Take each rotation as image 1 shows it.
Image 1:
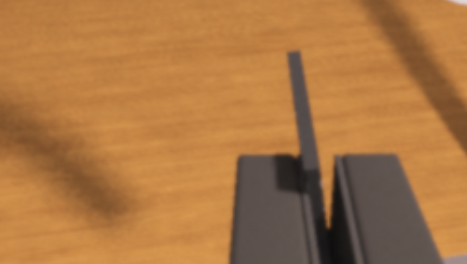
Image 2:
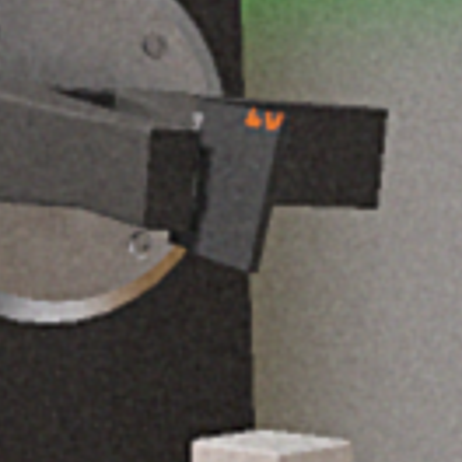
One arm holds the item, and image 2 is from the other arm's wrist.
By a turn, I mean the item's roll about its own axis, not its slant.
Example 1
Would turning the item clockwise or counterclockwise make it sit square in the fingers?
Clockwise
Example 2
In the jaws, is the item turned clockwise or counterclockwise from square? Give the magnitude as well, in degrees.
8.9 degrees counterclockwise
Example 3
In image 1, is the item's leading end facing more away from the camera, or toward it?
Away
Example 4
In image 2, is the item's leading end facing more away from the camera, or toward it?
Toward
